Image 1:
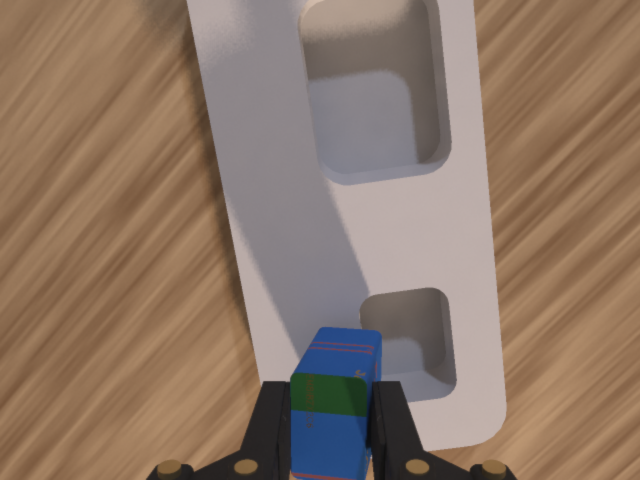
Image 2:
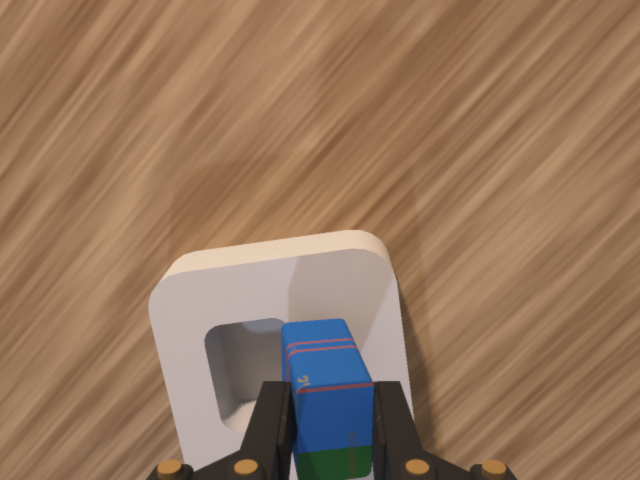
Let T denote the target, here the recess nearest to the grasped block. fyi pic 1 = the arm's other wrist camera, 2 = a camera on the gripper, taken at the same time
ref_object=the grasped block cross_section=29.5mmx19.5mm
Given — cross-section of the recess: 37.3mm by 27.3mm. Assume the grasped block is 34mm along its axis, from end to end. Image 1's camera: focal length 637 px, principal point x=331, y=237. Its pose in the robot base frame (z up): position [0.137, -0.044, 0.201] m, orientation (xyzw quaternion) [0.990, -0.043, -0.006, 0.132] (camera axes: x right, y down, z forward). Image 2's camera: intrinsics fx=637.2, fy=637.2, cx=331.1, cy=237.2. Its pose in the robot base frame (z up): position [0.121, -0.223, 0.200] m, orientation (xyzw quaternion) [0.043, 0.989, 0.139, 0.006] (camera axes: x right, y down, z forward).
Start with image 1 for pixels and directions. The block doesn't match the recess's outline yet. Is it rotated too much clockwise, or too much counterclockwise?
It's rotated too much clockwise.
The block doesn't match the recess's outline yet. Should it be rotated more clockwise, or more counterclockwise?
It should be rotated more counterclockwise.
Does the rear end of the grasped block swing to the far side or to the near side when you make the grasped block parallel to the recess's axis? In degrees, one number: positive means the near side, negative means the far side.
-5
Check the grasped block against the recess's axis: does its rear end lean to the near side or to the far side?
Near side
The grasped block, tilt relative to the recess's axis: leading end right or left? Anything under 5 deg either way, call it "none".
Right
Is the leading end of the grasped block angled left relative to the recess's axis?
No
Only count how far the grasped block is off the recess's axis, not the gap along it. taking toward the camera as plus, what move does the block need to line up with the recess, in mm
+3.6 mm
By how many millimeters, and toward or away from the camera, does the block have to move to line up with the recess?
3.6 mm toward the camera.
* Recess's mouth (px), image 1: x=408, y=347
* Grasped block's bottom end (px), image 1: x=349, y=374
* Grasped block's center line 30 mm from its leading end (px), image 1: x=330, y=421
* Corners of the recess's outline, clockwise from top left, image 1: x=356, y=297, x=447, y=284, x=458, y=396, x=372, y=407
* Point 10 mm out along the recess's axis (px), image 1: x=412, y=362
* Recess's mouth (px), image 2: x=255, y=376
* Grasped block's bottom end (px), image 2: x=313, y=364
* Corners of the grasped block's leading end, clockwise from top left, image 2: x=280, y=322, x=346, y=317, x=344, y=402, x=282, y=409
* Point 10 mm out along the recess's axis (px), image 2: x=251, y=392
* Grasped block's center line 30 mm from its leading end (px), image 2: x=332, y=423
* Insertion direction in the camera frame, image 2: [0.00, -0.28, 0.96]
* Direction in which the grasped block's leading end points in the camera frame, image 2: [-0.18, -0.33, 0.93]
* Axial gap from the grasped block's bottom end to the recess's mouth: 4.7 mm
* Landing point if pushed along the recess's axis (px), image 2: x=314, y=357
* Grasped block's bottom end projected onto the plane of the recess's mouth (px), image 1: x=348, y=367
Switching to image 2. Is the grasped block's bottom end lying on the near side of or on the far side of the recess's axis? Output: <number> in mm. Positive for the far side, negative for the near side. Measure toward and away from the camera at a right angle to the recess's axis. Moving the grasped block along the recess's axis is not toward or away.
-9.4
